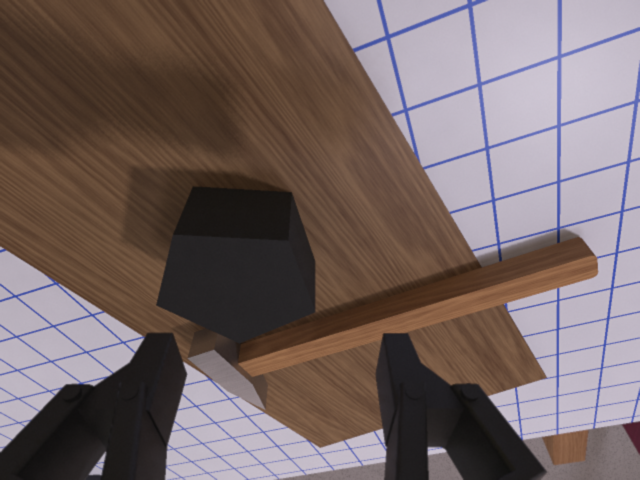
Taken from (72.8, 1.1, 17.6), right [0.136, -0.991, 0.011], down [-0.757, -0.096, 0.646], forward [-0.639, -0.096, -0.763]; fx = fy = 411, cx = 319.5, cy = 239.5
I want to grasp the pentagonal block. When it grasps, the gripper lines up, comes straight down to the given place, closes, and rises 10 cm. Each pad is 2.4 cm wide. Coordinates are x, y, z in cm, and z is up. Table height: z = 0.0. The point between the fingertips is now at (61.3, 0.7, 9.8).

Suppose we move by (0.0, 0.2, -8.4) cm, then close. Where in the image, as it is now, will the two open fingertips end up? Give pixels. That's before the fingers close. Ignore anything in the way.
(220, 203) and (354, 204)

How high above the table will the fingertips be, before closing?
1.4 cm

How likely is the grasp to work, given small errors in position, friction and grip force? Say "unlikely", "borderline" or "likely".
unlikely

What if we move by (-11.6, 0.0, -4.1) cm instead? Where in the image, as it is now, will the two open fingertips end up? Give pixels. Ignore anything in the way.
(214, 410) and (325, 410)

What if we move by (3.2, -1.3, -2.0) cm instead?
(230, 242) and (433, 243)

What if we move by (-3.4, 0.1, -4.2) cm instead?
(207, 318) and (348, 319)

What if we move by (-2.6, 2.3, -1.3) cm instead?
(131, 359) and (300, 359)
